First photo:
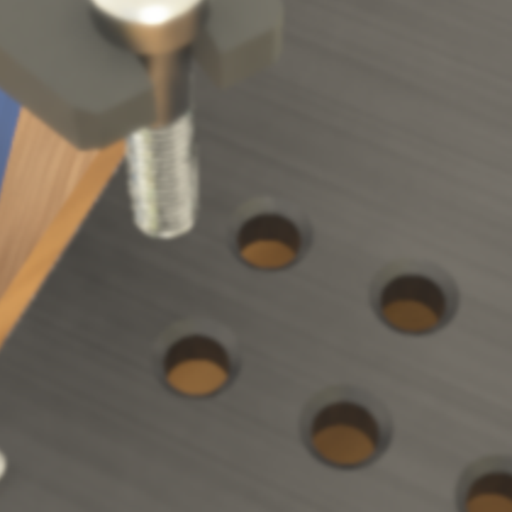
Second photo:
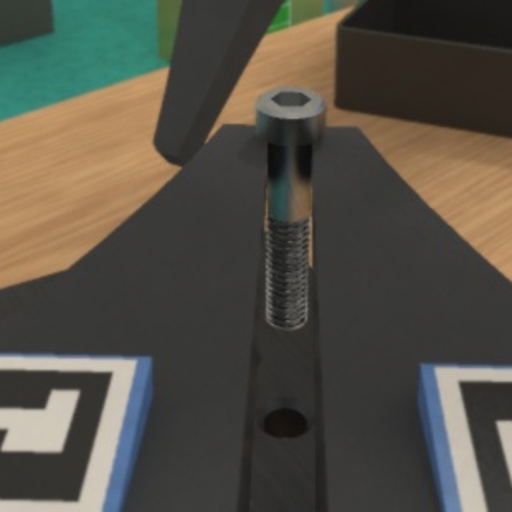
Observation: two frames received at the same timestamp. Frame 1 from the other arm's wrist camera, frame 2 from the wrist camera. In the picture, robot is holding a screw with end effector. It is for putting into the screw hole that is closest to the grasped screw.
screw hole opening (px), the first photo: (196,358)
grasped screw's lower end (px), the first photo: (165,211)
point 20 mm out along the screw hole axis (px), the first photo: (193,254)
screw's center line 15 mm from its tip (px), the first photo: (158,113)
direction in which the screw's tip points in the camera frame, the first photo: [0.04, 0.52, 0.85]
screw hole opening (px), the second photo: (285,416)
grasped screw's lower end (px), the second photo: (286,318)
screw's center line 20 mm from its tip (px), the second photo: (289,191)
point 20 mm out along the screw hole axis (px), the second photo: (286,303)
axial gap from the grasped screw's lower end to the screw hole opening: 21 mm
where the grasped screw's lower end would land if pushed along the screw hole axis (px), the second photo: (285,439)
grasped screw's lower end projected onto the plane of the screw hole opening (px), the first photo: (171,322)
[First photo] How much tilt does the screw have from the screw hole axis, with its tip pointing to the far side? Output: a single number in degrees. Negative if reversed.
0
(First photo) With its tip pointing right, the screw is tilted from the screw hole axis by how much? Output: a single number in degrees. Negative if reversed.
1
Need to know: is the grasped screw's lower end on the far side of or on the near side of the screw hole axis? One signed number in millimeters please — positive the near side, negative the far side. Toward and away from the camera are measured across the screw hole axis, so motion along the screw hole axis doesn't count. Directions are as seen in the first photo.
-4
